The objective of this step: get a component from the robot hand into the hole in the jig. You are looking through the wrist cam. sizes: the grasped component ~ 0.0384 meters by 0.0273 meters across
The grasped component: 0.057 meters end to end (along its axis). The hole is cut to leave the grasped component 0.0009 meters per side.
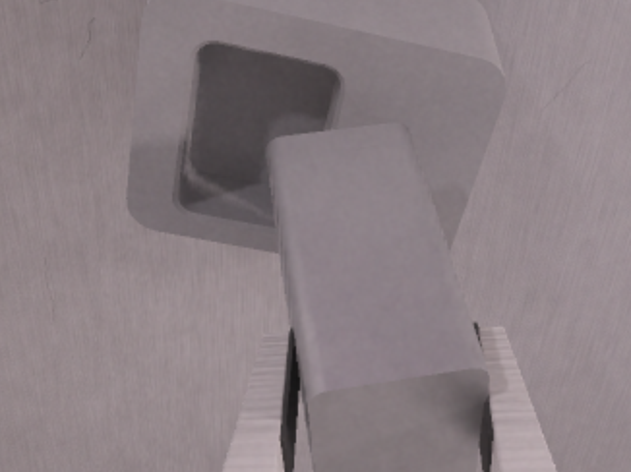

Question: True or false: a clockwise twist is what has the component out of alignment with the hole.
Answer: False
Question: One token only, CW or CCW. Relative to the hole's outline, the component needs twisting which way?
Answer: CW
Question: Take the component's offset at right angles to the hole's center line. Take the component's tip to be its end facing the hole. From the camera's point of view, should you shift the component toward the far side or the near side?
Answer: The near side
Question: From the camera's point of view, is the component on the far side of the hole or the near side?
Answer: The far side
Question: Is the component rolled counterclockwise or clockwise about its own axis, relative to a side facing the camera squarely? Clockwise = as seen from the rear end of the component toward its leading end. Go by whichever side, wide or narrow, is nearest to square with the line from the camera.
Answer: Clockwise
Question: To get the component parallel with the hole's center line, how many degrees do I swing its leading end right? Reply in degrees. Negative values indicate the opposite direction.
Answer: 11
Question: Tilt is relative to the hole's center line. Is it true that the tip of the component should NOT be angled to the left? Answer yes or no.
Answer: yes
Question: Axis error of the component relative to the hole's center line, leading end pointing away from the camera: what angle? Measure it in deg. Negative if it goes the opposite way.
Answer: -9
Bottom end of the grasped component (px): [341, 205]
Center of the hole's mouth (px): [255, 146]
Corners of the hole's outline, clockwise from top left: [196, 41], [344, 73], [306, 236], [175, 211]
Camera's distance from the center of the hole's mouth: 19.4 cm
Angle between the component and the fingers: 14°
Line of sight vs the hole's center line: 30°
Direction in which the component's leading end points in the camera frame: [-0.18, -0.74, 0.64]
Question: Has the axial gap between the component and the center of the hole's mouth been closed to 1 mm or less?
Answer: No
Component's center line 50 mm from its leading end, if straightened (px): [337, 379]
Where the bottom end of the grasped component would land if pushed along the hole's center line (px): [342, 169]
